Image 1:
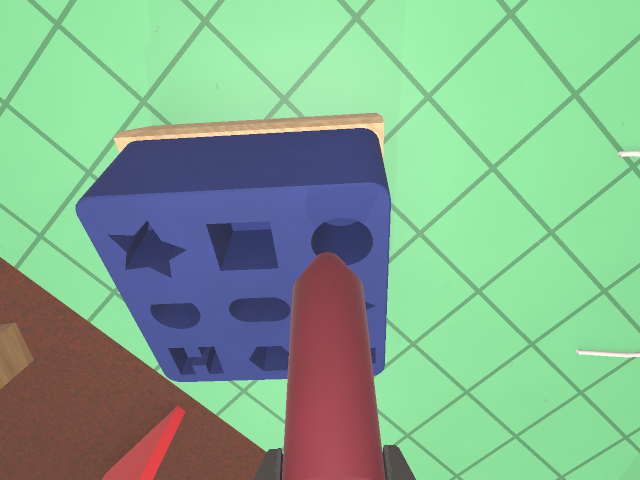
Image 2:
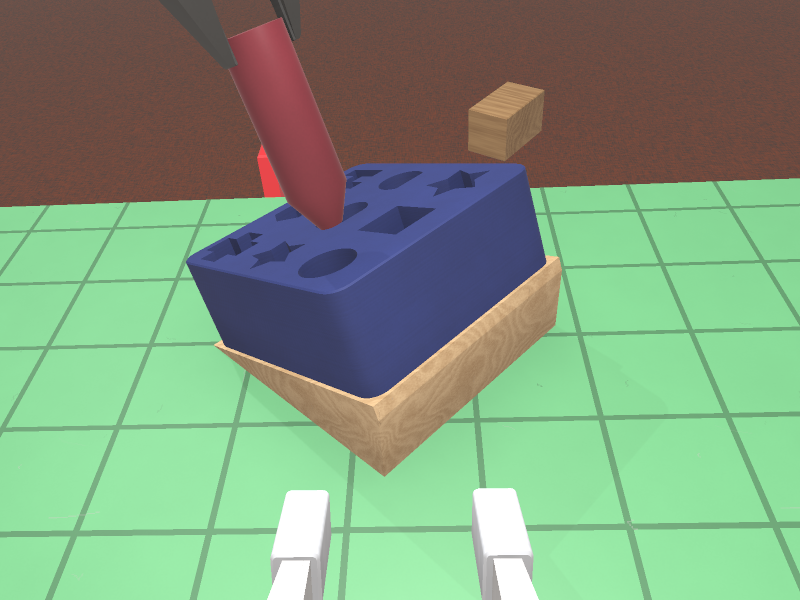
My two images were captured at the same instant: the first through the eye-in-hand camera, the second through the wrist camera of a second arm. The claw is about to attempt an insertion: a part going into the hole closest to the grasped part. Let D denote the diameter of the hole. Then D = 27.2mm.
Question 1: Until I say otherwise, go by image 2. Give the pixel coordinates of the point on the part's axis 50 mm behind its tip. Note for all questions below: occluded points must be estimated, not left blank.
(283, 111)
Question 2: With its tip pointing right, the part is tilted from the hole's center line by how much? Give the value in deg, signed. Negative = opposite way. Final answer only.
+3
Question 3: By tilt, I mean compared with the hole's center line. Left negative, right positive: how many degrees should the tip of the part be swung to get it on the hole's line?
-3°
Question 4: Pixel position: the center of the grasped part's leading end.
(331, 224)
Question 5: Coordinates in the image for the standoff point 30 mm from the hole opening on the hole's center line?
(303, 199)
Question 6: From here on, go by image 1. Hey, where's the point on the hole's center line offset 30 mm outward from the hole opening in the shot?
(343, 293)
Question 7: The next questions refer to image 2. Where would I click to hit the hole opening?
(327, 262)
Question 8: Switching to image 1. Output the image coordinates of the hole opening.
(341, 242)
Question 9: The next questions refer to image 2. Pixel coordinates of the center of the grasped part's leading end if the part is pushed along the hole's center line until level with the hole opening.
(343, 257)
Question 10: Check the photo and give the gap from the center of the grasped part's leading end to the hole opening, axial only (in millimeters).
15.8 mm
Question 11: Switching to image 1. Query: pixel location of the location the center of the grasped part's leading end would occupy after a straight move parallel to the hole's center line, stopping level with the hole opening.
(327, 236)
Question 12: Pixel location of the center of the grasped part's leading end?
(327, 261)
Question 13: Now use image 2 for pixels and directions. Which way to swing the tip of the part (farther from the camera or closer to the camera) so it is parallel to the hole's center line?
farther
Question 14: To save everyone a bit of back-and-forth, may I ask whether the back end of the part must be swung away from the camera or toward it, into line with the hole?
Toward
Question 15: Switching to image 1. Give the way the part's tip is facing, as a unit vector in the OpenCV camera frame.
[-0.02, -0.66, 0.75]
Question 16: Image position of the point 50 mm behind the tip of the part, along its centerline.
(330, 375)
